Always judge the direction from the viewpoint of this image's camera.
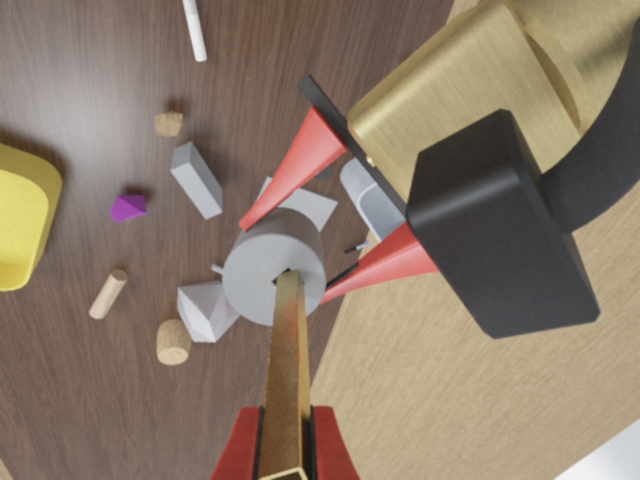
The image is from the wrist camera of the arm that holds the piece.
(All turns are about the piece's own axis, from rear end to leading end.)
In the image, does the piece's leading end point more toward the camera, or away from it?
Away
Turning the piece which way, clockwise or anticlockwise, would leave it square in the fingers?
Clockwise
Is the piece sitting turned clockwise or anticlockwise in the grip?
Anticlockwise
